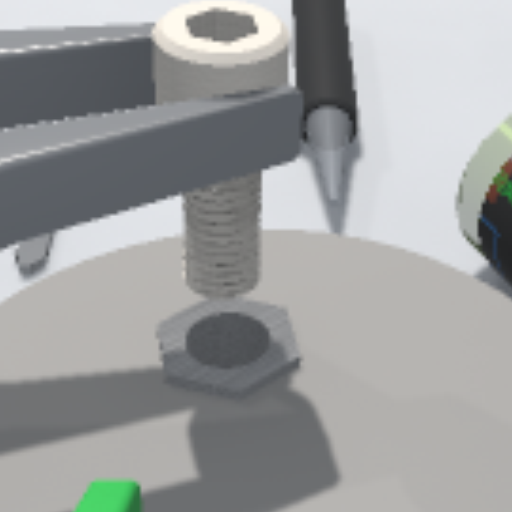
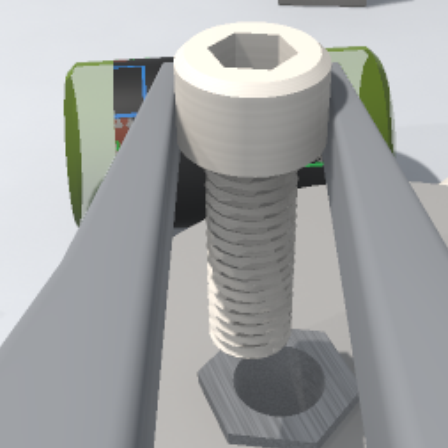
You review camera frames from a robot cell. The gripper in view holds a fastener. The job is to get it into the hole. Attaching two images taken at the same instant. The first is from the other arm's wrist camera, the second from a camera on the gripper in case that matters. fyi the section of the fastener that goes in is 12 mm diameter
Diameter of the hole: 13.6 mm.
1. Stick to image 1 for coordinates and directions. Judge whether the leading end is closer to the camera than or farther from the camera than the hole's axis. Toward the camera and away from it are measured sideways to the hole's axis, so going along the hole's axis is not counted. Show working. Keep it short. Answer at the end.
Image 1: leading end at (222, 278), hole at (227, 339)
Image 2: leading end at (250, 331), hole at (279, 379)
Let g be the gap along the axis, d the offset away from image 1's camera, and s the offset to the right in image 1
s ≈ -0.5 mm
In image 1 it looks 9.7 mm out along the axis: 0.75 g + 0.66 d = 9.7
In image 2 it looks -4.3 mm across the axis (right is positive): -0.98 d + 0.2 s = -4.3
Solving: g = 9.2 mm, d = 4.3 mm
Answer: farther
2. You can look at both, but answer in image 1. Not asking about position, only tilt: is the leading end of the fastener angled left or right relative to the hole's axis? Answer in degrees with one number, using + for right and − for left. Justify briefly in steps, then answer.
Leading end at (222, 278)
30 mm back along its center line: (221, 113)
If it were straight, that would be at (215, 113)
The difference has a component of 6.2 px right
At about 7.06 px/mm, that's 6.2 / 7.06 = 0.9 mm
Its tail end leans asin(0.9 / 30) = 2° that way, so its leading end points left
Answer: -2
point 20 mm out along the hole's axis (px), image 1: (223, 238)
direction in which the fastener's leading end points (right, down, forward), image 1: [-0.07, 0.81, 0.59]
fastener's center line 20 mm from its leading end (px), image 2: (251, 217)
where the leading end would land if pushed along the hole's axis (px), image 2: (250, 376)
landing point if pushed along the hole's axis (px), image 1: (224, 322)
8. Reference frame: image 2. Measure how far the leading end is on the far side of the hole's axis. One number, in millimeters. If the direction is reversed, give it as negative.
0.5
